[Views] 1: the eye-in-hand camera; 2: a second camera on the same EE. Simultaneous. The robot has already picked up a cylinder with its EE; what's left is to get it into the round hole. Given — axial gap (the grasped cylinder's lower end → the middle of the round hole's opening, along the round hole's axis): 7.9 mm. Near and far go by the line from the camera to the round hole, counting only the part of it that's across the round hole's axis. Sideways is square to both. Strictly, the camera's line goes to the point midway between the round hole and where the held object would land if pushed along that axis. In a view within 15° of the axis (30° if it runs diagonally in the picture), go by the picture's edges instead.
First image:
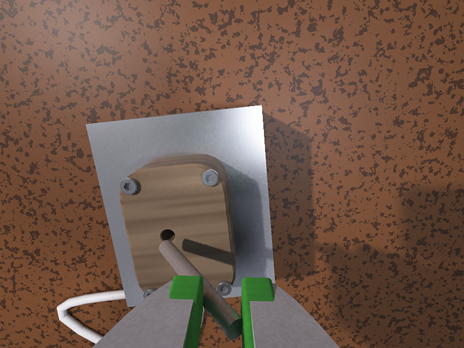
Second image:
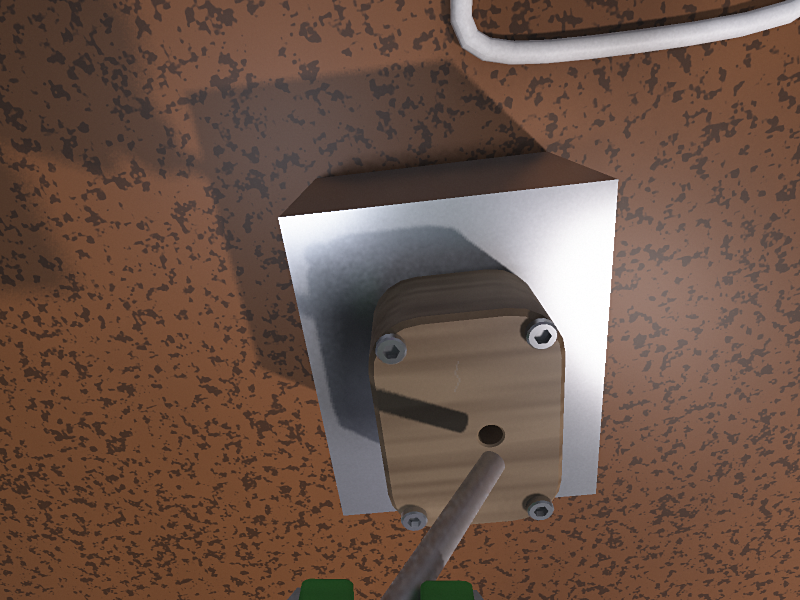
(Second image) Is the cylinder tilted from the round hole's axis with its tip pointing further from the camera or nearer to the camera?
Further
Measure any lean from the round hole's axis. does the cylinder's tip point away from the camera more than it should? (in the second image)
yes
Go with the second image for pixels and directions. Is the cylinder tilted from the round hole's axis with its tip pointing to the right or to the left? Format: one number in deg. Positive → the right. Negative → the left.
31.8
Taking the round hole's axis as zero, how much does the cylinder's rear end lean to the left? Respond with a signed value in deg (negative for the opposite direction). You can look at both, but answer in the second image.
31.8
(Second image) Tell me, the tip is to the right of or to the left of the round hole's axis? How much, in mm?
1.0 mm left
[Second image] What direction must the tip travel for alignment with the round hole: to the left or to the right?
Right
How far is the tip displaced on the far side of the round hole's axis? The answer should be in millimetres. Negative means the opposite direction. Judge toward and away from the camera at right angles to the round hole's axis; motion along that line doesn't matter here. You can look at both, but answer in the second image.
-0.3
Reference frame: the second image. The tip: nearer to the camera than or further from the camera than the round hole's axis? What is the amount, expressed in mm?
0.3 mm nearer
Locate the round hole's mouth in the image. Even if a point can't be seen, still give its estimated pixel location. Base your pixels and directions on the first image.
[168, 236]
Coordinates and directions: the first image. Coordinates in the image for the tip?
[165, 246]
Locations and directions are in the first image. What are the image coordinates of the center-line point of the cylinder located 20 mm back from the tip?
[189, 274]
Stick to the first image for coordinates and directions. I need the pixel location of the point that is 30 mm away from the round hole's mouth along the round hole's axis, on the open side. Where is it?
[144, 285]
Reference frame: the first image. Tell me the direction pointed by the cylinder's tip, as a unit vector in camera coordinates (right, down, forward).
[-0.55, -0.21, 0.81]
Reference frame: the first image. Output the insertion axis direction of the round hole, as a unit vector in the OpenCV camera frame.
[0.00, -0.24, 0.97]
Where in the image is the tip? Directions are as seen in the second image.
[492, 462]
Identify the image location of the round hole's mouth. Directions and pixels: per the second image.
[490, 436]
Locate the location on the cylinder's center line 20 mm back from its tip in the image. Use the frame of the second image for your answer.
[446, 532]
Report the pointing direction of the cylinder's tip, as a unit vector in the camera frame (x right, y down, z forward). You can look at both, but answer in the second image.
[0.54, -0.33, 0.77]
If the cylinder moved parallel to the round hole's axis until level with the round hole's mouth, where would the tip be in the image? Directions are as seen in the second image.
[486, 436]
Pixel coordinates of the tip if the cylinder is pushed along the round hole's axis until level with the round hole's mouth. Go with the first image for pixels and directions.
[170, 236]
